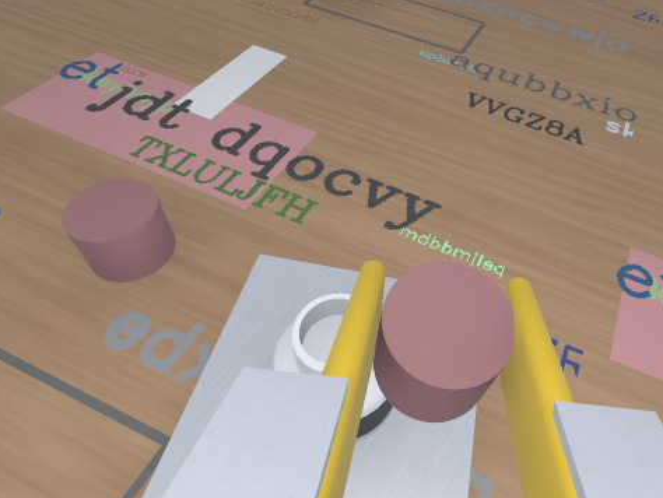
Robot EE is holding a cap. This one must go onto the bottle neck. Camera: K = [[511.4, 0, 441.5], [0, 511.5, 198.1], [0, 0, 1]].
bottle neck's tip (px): (336, 329)
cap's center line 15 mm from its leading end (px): (442, 337)
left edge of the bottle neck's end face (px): (293, 328)
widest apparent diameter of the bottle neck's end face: 87 px
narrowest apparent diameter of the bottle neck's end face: 75 px
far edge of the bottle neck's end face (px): (340, 293)
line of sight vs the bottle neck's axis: 28 degrees
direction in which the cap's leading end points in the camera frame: [-0.18, 0.61, 0.77]
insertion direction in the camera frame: [-0.11, 0.67, 0.73]
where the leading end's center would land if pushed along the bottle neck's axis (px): (431, 366)
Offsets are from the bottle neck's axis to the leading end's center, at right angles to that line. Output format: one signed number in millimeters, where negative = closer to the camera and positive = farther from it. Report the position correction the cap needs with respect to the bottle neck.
10
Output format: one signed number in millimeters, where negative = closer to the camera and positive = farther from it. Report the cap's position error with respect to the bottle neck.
-10
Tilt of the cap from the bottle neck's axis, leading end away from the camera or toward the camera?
away
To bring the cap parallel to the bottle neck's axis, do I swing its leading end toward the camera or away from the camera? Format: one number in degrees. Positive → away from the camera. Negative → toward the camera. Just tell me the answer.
-4
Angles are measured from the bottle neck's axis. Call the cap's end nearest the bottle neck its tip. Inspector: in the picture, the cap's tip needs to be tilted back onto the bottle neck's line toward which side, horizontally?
Right
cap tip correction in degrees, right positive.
4
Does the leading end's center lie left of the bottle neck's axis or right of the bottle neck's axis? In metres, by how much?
0.026 m right
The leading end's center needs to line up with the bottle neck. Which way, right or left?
left
